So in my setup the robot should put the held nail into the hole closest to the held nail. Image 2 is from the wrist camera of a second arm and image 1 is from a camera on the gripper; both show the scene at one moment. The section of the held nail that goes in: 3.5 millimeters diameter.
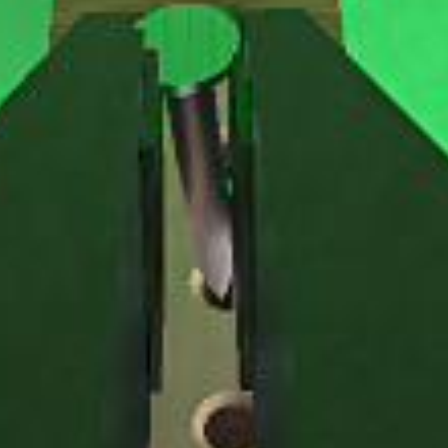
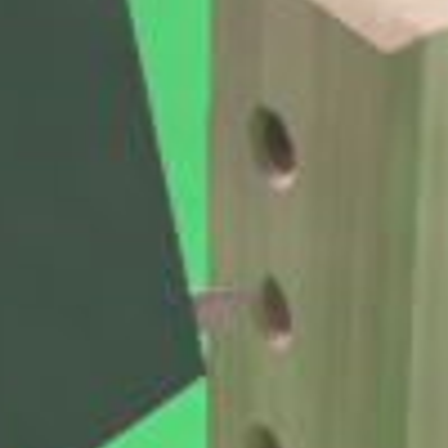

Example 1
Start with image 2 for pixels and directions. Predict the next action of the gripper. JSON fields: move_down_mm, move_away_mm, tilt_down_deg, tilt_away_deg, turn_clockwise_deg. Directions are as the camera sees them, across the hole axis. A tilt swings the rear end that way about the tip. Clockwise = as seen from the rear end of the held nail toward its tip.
{"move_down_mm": 1.6, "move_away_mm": 1.9, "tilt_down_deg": -1, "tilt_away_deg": 3, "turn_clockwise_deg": 0}
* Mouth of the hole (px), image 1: x=228, y=281
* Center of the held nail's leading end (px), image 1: x=221, y=295
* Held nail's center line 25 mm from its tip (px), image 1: x=189, y=87
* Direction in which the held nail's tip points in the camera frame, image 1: [0.10, 0.72, 0.69]
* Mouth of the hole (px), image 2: x=269, y=309
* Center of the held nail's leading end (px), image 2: x=260, y=290
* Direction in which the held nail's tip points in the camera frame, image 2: [0.82, -0.33, 0.46]
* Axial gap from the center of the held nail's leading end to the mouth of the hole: 1.2 mm
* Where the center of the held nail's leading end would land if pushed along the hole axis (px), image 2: x=273, y=285
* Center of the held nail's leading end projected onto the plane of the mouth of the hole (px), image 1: x=221, y=304
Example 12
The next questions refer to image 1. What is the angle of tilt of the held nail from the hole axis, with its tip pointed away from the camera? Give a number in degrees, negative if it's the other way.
1
